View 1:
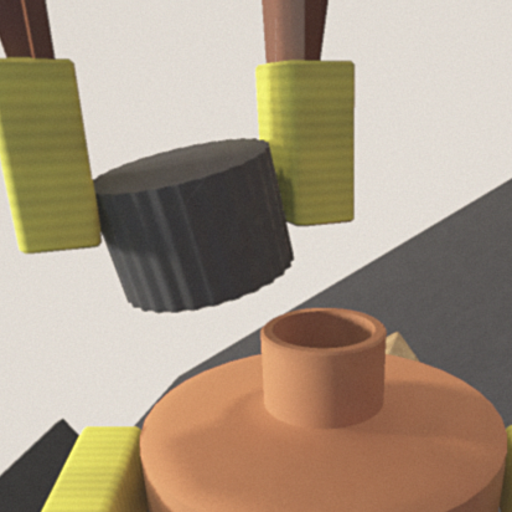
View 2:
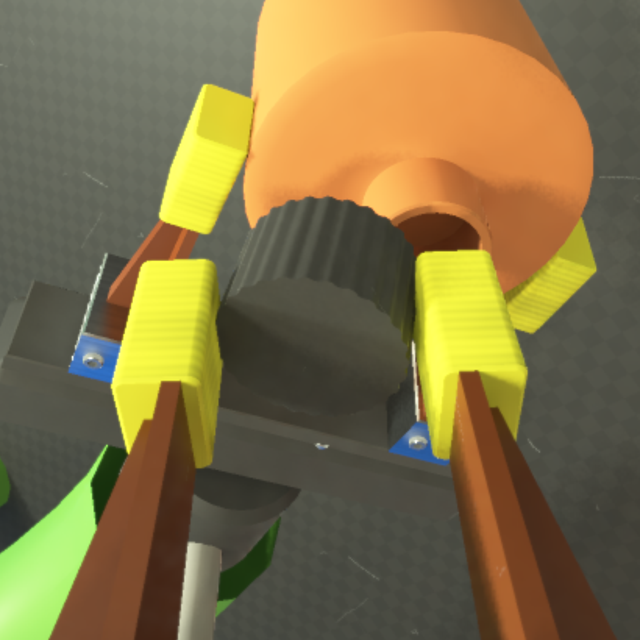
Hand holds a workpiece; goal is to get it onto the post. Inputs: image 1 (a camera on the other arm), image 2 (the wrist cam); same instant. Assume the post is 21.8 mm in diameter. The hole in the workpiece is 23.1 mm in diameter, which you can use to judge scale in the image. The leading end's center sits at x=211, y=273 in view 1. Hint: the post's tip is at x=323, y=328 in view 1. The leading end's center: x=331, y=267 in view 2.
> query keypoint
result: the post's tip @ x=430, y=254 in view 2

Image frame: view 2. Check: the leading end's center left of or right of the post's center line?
Left
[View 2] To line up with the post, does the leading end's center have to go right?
Yes
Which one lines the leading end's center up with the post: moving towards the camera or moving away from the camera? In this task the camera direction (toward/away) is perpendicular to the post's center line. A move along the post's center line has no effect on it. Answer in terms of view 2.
Away
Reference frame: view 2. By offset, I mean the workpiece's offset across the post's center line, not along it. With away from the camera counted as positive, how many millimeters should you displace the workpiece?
8.5 mm
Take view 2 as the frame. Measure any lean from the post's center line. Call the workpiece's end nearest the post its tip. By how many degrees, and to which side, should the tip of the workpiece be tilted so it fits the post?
11.9° to the left
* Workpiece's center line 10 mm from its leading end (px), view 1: x=193, y=214
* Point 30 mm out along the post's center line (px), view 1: x=323, y=144
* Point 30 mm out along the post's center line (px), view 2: x=458, y=388
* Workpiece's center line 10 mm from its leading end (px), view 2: x=319, y=312
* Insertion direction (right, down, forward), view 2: [-0.03, -0.60, 0.80]
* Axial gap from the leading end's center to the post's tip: 10.1 mm
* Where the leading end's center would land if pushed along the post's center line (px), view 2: x=328, y=228
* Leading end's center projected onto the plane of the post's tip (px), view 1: x=215, y=331
